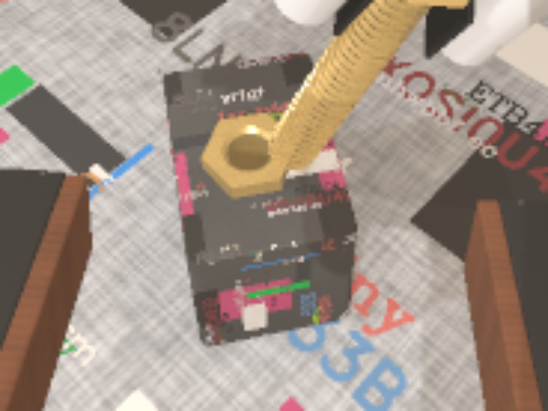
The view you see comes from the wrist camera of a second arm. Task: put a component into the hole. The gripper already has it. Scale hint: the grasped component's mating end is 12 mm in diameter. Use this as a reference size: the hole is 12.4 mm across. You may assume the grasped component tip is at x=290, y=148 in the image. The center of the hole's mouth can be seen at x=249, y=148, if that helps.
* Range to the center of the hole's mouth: 26.3 cm
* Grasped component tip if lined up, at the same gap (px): x=243, y=58
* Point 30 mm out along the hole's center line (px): x=244, y=80
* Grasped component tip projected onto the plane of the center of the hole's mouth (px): x=291, y=235
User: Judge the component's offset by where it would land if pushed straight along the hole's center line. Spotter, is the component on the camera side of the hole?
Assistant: Yes
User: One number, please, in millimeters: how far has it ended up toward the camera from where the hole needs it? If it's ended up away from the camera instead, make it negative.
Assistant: +27.6 mm
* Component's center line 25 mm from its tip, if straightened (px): x=289, y=78
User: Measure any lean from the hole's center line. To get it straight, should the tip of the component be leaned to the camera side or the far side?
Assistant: Lean it 6° to the camera side.
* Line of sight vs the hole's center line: 35°
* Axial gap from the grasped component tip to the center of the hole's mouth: 38.2 mm
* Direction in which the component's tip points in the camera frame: [-0.38, 0.59, 0.71]
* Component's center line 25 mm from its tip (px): x=331, y=90
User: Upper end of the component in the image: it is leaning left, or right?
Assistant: right
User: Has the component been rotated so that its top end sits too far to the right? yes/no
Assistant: yes
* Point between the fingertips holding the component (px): x=383, y=14
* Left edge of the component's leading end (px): x=266, y=145
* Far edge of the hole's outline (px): x=248, y=130
